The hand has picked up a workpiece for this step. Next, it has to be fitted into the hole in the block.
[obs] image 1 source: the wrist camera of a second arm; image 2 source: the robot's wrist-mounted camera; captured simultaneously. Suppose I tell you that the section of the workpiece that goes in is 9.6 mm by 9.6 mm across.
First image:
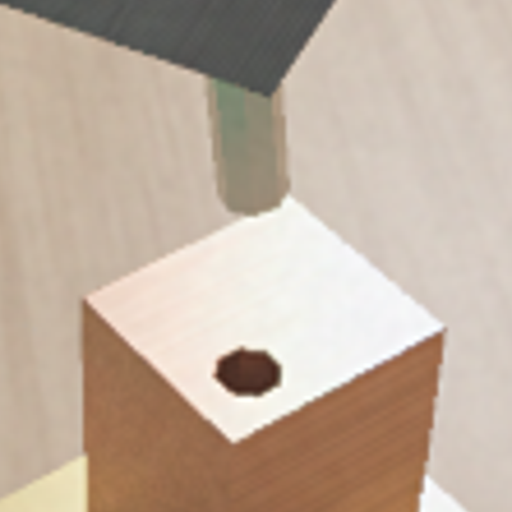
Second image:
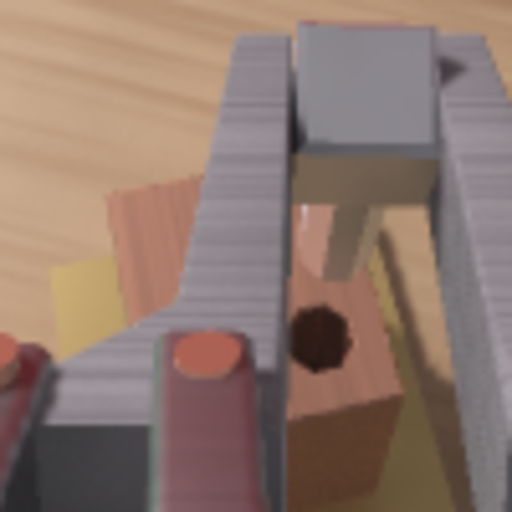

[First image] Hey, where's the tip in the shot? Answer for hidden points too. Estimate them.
[253, 196]

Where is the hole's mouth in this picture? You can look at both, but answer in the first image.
[248, 371]

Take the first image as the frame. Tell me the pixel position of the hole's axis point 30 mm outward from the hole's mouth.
[256, 224]

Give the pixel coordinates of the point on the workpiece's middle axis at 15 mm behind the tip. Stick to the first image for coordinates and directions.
[246, 116]

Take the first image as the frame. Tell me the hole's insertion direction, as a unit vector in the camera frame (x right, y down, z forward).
[-0.03, 0.70, 0.71]

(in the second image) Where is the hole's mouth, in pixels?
[319, 337]

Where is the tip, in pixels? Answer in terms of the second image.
[334, 247]

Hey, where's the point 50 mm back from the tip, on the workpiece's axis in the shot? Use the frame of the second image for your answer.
[365, 100]

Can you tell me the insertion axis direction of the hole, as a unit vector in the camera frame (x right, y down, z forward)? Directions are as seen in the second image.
[-0.04, 0.62, 0.79]

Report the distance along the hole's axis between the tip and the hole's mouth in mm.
35.9 mm

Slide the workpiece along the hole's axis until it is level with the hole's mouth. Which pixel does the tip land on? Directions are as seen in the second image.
[321, 342]

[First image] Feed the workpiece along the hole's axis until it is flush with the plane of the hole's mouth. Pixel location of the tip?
[244, 374]

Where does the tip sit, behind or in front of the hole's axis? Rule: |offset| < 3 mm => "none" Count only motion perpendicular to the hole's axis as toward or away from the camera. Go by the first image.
none
